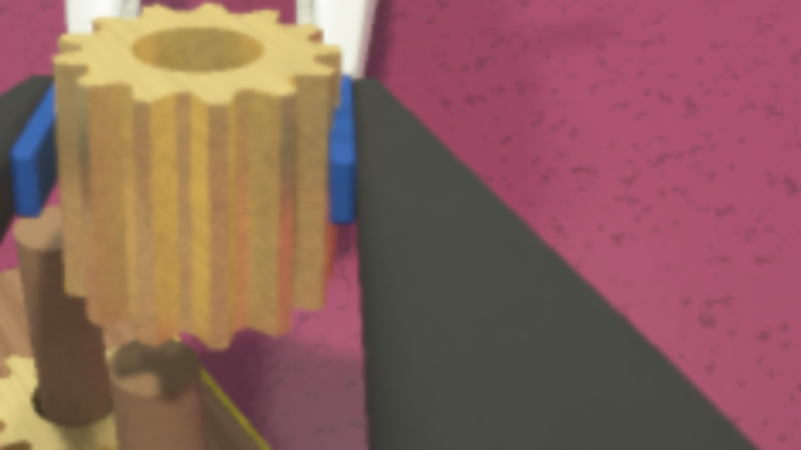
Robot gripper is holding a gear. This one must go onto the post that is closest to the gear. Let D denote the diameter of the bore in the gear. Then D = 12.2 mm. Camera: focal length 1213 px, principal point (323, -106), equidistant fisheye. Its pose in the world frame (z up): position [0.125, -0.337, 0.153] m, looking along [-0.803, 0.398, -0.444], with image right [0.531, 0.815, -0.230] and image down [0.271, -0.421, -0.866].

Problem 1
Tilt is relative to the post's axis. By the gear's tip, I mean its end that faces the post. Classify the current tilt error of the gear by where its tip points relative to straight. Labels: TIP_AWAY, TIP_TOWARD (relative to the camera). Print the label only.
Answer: TIP_TOWARD

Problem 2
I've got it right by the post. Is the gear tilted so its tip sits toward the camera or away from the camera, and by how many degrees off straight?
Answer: Tip toward the camera, 5°

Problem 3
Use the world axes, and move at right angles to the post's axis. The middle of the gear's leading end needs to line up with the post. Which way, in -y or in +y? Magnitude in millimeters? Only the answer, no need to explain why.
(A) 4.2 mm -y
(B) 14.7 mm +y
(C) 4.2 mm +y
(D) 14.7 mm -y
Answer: A

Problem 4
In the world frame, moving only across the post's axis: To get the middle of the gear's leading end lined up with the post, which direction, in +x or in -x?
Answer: -x

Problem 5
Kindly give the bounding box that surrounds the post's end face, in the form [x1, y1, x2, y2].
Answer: [107, 336, 200, 395]

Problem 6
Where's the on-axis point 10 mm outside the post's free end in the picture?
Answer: (147, 290)

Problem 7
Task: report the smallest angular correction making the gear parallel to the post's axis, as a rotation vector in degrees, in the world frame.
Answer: [4, 4, -1]

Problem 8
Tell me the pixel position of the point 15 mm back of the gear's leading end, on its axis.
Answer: (198, 137)

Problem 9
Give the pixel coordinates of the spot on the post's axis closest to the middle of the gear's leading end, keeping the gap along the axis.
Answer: (145, 271)

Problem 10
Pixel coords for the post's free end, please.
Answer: (153, 364)

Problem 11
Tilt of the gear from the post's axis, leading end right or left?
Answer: Left

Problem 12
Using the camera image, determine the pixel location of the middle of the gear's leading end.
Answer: (199, 275)

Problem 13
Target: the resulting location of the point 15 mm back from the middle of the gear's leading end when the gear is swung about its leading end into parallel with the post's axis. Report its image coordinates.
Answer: (192, 145)

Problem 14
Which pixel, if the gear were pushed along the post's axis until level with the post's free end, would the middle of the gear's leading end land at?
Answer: (205, 368)

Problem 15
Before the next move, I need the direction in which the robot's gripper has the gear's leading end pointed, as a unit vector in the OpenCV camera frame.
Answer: [-0.03, 0.97, 0.22]

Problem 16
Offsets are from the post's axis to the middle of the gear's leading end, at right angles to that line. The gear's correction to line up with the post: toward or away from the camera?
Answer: Away

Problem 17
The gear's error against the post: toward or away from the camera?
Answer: Toward

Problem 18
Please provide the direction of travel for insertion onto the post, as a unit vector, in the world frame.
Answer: [0.00, -0.28, -0.96]
